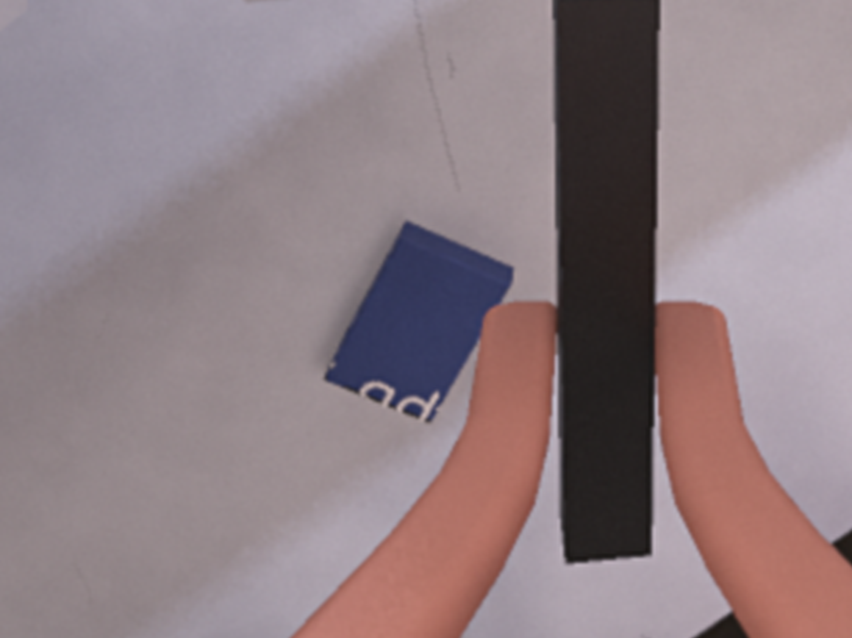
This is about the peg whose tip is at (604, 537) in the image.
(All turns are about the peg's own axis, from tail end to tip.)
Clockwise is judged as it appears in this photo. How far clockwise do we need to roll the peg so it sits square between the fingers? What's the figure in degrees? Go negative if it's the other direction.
7
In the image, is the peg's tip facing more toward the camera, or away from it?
away
